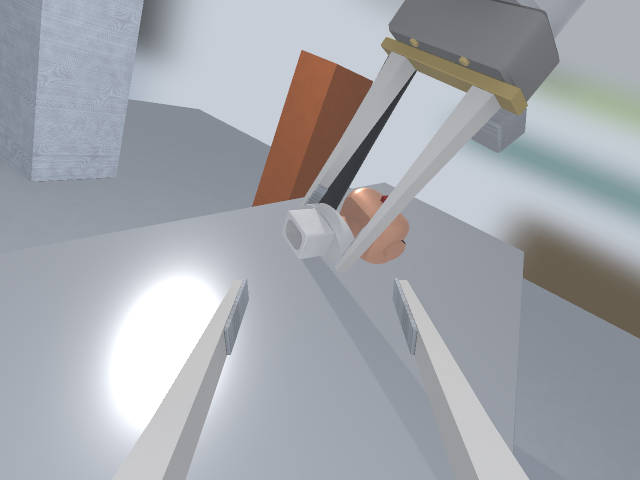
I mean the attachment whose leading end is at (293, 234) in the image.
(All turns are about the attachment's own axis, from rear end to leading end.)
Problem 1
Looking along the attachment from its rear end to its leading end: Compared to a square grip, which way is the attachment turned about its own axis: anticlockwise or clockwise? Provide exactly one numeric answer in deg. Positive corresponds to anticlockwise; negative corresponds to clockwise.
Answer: 5
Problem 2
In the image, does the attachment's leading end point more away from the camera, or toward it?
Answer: Toward
